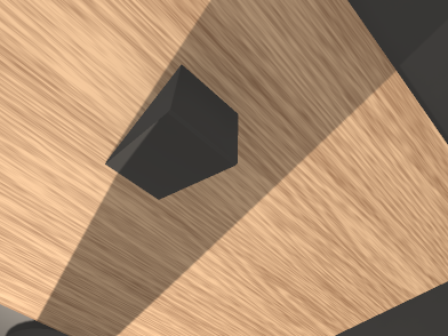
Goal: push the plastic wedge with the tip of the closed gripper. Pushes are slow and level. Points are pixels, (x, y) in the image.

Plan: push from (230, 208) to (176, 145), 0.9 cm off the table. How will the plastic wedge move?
It slides, and turns clockwise by about 35° (seen from above).
